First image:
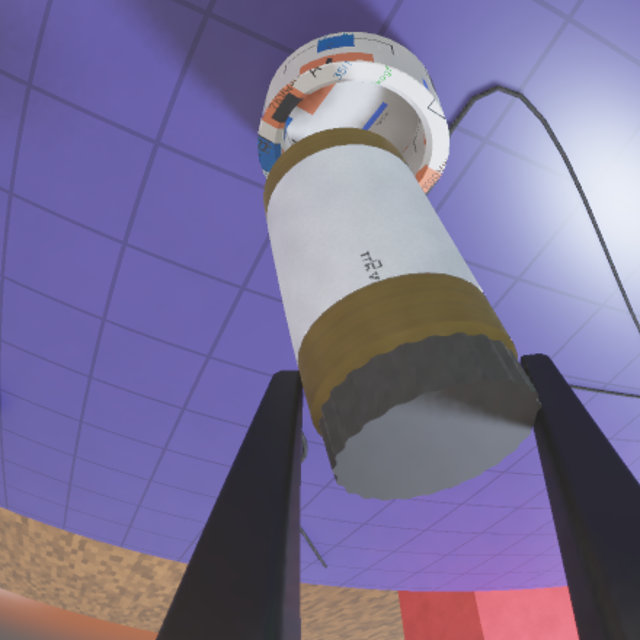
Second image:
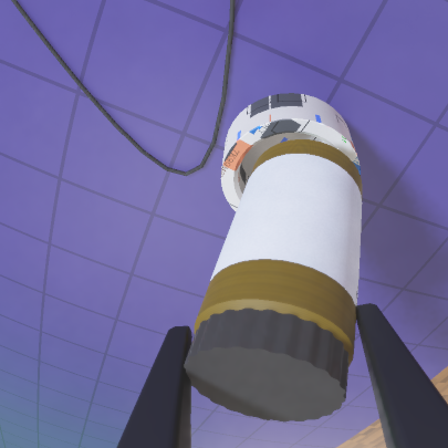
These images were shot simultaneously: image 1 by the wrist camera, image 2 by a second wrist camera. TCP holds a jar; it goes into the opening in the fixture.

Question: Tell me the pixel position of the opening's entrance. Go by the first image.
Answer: [353, 150]
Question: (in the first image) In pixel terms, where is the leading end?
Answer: [336, 189]
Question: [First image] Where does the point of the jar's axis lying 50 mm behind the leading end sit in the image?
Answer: [379, 300]
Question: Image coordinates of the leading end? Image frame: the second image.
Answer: [306, 184]
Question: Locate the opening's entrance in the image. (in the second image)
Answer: [291, 181]
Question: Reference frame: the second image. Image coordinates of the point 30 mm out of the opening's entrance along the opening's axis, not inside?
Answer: [295, 225]
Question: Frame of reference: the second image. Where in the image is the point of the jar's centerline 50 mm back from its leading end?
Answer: [288, 272]
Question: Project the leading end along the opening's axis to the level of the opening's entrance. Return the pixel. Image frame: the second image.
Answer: [304, 168]
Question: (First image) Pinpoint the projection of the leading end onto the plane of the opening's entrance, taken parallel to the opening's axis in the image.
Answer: [336, 168]
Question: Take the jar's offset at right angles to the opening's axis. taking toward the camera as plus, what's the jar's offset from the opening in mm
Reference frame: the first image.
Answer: -6.8 mm
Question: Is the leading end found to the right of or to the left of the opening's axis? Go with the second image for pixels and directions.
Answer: right
